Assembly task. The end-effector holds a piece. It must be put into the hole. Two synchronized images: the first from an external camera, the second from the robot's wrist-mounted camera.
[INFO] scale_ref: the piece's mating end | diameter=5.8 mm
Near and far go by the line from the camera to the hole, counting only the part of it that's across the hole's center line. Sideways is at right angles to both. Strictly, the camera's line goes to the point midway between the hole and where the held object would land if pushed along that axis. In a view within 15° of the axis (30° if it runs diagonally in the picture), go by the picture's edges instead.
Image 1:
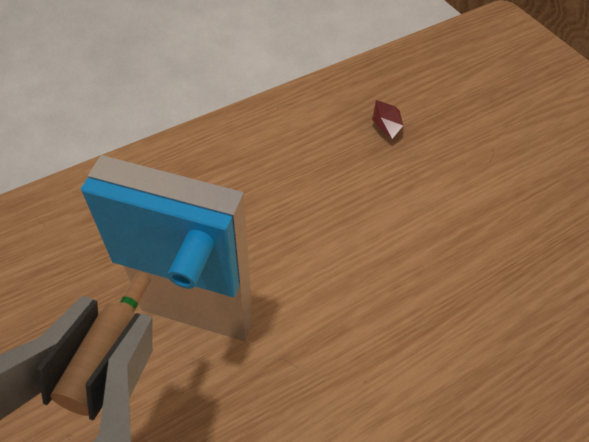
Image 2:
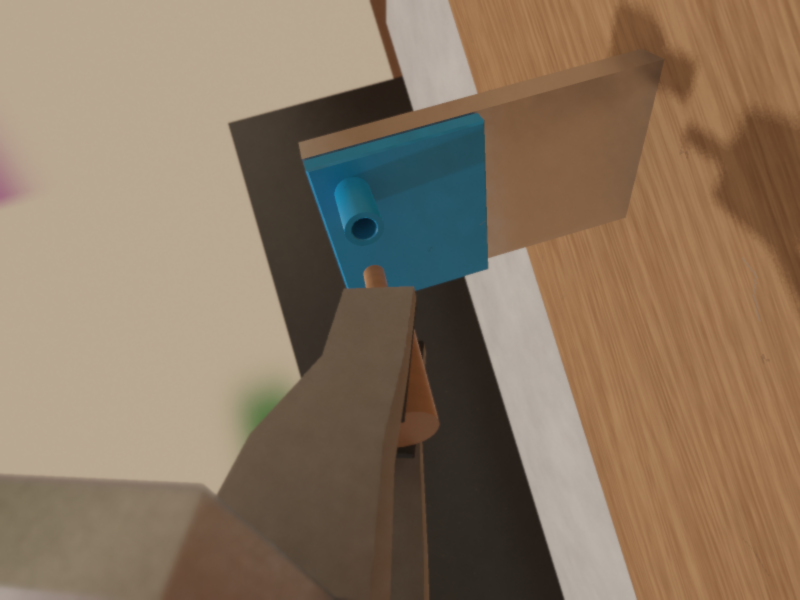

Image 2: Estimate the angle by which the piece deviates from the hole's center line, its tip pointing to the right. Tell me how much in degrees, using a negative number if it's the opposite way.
4
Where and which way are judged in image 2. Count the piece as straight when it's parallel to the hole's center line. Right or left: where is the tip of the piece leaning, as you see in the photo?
right
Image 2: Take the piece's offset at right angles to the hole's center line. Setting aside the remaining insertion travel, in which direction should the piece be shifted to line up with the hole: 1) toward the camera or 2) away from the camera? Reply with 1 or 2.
1
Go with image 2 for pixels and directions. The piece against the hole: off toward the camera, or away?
away
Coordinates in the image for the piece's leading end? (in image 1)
(143, 277)
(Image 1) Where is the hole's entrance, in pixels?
(181, 280)
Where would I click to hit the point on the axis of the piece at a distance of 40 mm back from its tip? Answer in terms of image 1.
(85, 379)
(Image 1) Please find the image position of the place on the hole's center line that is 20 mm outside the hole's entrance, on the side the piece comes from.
(157, 330)
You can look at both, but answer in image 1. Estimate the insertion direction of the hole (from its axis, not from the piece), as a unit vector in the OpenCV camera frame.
[0.29, -0.78, 0.56]
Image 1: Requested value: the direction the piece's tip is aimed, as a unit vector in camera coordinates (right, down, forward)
[0.29, -0.73, 0.61]
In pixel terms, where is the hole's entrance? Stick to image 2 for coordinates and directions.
(364, 229)
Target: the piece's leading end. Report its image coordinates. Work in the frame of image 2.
(373, 272)
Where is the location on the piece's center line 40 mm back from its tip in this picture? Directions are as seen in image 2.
(399, 394)
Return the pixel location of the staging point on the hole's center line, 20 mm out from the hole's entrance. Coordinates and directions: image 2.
(380, 278)
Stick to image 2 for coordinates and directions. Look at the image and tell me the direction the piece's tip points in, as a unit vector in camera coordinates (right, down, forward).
[-0.18, -0.70, 0.70]
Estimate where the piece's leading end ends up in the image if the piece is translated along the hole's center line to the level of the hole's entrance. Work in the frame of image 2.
(371, 265)
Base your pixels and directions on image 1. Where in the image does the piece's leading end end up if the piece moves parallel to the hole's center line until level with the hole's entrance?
(147, 269)
